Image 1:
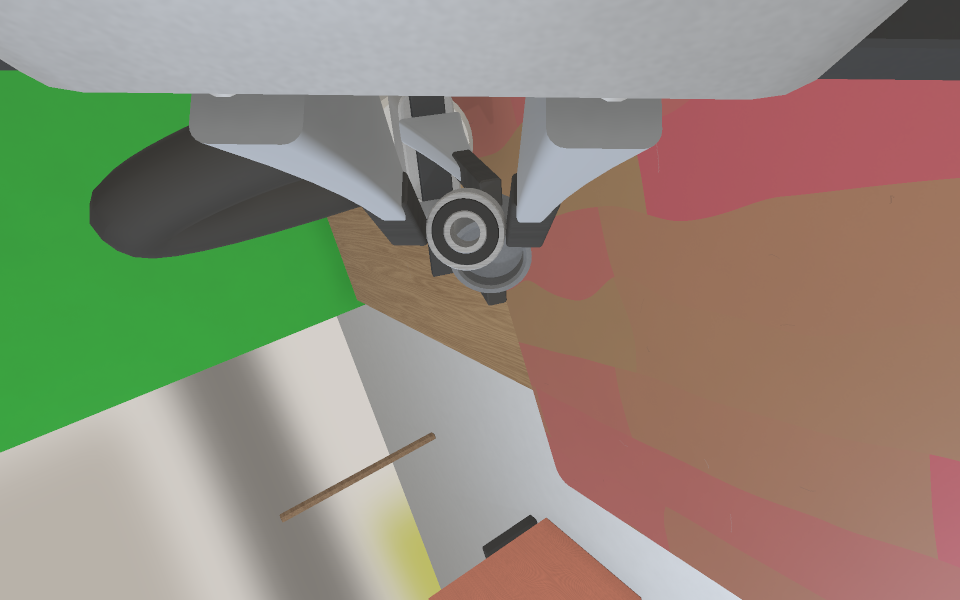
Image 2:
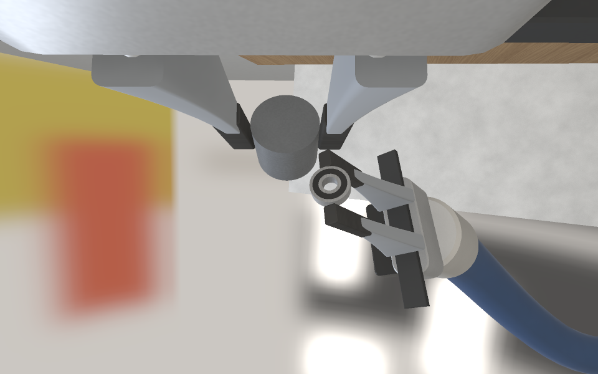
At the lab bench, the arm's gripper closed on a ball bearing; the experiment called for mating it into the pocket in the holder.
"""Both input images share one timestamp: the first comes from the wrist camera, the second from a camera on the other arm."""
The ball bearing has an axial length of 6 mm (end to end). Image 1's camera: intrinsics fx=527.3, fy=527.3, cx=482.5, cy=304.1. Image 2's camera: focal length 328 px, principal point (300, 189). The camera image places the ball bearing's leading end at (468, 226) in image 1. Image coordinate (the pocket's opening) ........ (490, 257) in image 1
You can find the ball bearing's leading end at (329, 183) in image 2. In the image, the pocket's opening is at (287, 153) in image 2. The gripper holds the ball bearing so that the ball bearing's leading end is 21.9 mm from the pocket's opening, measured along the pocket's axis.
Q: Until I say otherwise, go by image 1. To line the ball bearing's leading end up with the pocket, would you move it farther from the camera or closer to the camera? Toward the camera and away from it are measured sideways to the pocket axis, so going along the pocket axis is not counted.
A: farther
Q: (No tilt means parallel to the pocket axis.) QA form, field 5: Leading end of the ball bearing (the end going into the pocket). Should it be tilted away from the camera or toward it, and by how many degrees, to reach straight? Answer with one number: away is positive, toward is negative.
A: -10°
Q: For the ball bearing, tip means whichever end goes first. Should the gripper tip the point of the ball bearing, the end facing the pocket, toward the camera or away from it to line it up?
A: Toward the camera
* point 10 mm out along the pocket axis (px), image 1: (490, 272)
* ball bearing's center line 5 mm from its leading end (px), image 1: (465, 231)
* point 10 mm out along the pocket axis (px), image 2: (288, 164)
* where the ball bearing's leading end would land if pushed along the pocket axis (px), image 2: (333, 163)
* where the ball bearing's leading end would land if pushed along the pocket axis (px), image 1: (471, 197)
